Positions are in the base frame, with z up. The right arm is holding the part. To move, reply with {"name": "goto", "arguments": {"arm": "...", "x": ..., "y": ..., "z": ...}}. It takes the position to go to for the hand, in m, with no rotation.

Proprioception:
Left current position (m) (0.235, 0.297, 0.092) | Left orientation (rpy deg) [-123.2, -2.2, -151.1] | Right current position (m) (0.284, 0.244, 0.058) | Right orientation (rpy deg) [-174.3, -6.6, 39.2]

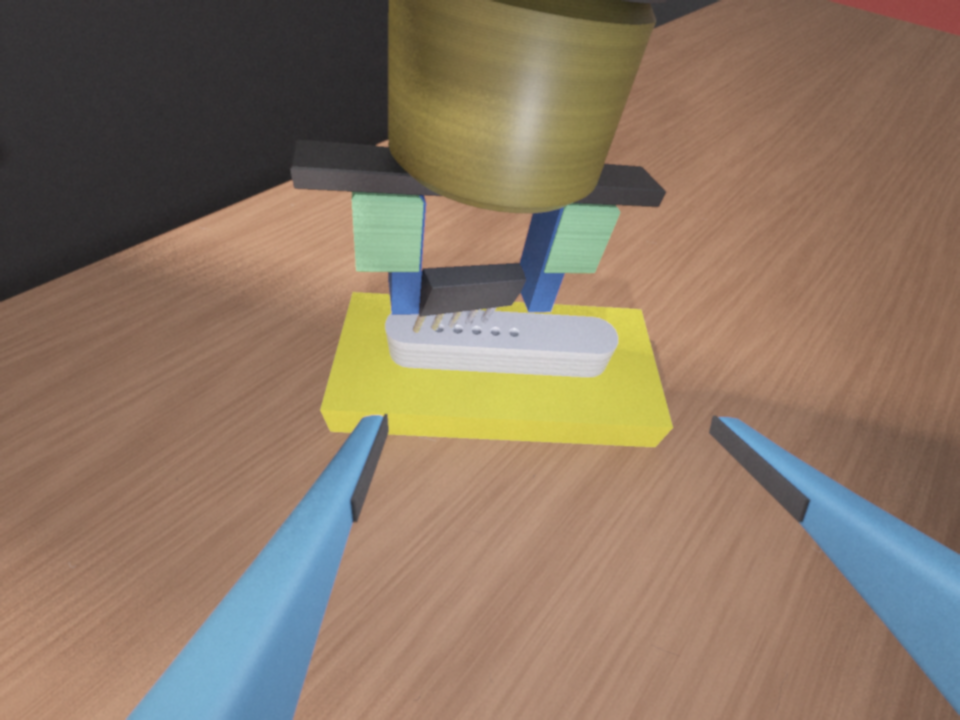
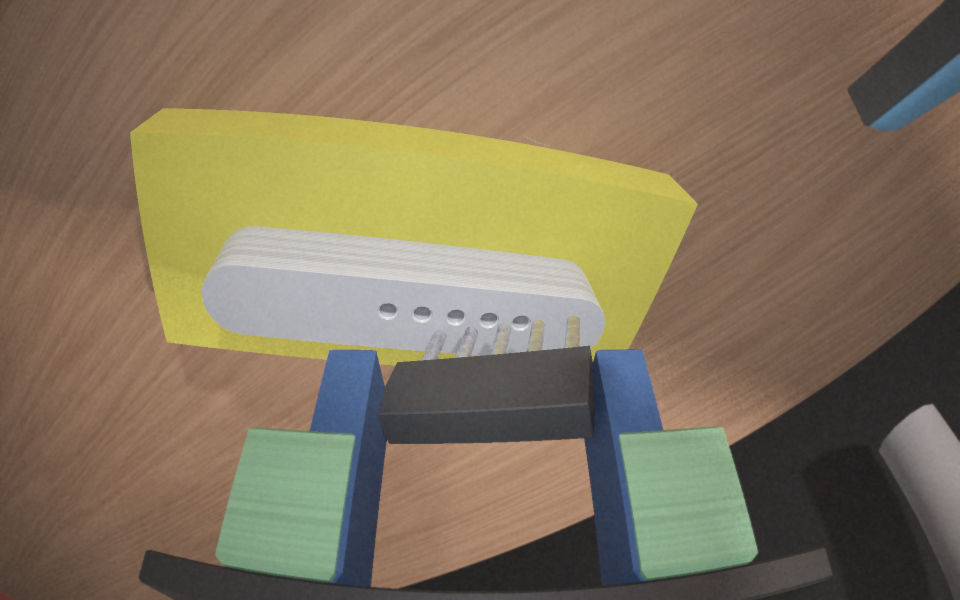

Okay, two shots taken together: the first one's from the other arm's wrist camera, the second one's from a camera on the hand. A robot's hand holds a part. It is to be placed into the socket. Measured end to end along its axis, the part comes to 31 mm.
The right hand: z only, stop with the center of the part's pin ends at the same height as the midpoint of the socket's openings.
{"name": "goto", "arguments": {"arm": "right", "x": 0.284, "y": 0.244, "z": 0.053}}
